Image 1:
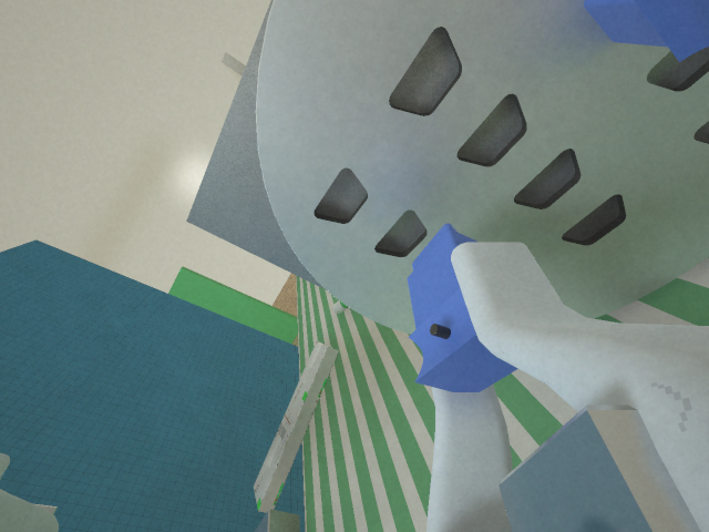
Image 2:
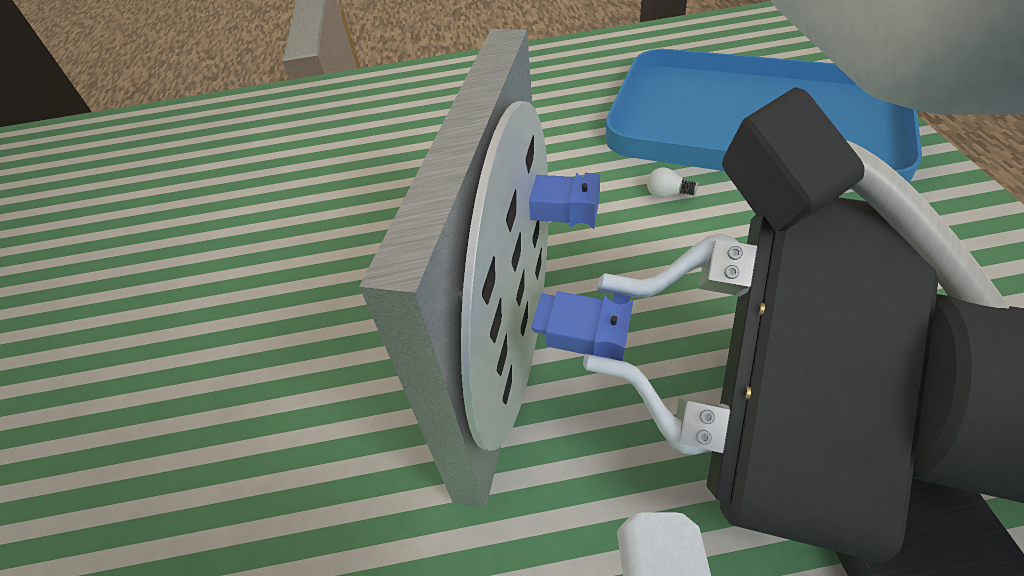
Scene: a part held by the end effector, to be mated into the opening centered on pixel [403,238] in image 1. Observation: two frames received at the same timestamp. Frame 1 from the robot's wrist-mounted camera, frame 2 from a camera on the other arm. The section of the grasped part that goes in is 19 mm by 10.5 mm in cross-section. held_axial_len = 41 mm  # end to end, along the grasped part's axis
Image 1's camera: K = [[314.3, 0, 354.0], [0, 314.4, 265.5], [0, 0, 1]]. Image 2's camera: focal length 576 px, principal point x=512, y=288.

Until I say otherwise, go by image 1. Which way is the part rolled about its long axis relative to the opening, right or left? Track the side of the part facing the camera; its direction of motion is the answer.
left

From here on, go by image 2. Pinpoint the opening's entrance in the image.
x=496, y=323

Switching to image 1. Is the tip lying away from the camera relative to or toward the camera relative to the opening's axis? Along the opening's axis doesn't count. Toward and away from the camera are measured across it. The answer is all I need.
toward

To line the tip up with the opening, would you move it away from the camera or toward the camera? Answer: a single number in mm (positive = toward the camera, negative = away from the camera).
-2.4

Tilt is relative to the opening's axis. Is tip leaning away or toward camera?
toward

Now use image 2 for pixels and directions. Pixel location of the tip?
x=536, y=315

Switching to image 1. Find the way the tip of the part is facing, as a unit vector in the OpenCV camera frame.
[0.00, -0.68, 0.74]

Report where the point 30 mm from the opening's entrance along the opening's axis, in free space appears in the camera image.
x=413, y=294

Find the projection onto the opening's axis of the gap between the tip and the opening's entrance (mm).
15.4 mm

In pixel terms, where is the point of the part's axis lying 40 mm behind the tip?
x=477, y=364

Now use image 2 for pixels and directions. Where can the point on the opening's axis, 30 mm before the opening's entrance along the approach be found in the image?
x=565, y=331

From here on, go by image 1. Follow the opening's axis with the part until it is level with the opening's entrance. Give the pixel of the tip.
x=432, y=224

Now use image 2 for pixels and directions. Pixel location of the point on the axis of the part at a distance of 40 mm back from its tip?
x=626, y=333

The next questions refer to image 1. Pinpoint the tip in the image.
x=440, y=249

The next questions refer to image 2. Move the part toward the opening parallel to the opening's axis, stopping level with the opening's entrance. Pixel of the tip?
x=503, y=312

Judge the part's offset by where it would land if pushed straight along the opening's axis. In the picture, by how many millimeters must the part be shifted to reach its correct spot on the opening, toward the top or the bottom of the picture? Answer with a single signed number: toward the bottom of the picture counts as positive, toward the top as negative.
+5.3 mm

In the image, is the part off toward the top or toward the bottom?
Top
